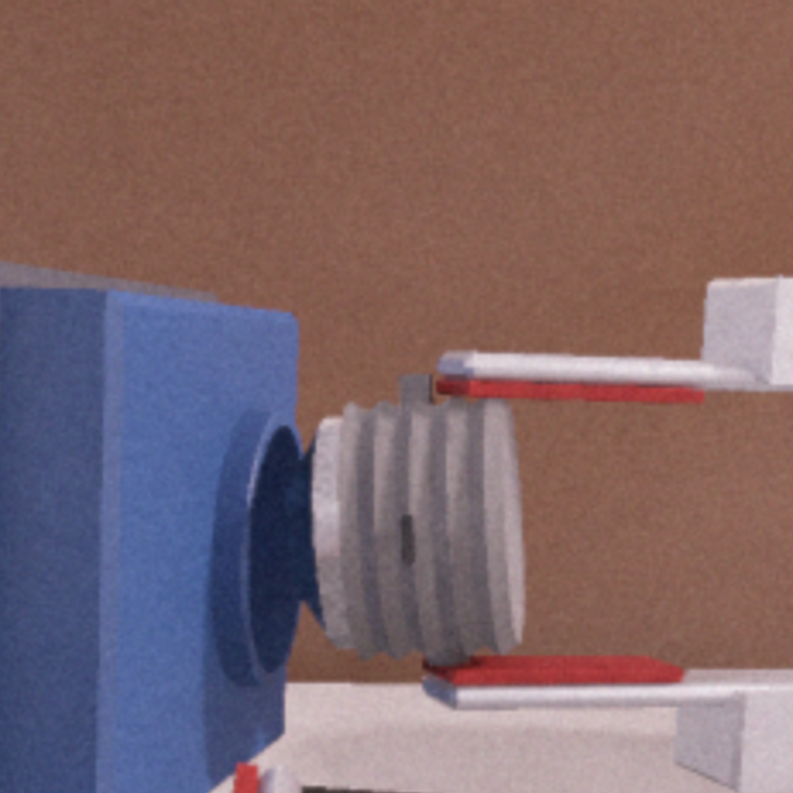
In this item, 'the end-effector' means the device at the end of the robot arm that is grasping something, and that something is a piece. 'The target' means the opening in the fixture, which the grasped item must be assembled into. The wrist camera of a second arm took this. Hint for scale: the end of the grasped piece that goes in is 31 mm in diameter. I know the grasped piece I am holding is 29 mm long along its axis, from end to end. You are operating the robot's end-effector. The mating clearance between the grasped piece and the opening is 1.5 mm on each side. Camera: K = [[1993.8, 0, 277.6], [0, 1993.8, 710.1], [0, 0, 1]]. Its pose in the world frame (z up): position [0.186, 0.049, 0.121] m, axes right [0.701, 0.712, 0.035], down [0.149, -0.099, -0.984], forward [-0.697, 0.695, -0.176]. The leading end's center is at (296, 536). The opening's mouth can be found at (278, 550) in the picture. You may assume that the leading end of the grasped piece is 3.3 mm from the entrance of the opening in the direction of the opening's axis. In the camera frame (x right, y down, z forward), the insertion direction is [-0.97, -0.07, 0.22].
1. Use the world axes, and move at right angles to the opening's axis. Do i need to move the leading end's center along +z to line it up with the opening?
no
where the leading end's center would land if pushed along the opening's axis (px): (272, 534)
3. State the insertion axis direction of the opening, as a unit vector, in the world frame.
[-0.85, -0.53, 0.00]
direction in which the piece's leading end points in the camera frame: [-0.98, 0.04, 0.19]
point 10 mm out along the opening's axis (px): (350, 554)
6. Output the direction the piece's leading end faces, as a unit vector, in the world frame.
[-0.81, -0.57, -0.11]
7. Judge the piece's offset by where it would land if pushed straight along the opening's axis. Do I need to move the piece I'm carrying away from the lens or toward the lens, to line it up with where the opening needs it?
I need to move it away from the lens.
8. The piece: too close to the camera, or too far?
Too close
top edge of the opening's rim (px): (285, 425)
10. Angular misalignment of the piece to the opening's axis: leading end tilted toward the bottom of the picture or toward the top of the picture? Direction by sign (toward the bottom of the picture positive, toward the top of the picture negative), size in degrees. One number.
6
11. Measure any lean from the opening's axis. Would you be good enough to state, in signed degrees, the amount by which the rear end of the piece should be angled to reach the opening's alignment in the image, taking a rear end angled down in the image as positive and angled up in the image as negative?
+6°
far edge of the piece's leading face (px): (305, 537)
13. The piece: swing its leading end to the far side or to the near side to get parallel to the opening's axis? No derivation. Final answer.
far side
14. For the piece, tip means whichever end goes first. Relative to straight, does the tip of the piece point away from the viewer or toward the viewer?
toward
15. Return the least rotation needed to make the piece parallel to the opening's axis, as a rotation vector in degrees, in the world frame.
[-3, 5, -3]
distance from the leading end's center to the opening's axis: 5 mm
